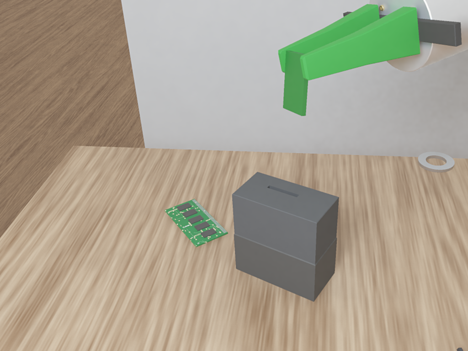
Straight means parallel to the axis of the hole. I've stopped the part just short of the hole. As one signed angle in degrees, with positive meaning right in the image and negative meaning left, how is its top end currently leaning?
3°
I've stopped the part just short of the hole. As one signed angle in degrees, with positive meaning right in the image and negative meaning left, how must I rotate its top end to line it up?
-3°
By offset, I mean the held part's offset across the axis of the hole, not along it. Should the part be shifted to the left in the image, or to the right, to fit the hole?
It should be shifted to the left.
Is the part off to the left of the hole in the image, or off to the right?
It's off to the right.
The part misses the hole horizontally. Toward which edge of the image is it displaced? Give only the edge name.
right
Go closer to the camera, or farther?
Farther.
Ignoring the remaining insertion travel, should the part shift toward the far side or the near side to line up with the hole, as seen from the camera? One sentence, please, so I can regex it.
It should shift toward the far side.
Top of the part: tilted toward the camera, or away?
Away
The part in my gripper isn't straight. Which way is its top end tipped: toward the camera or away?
Away from the camera.
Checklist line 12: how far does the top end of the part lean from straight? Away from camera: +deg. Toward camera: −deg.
13°
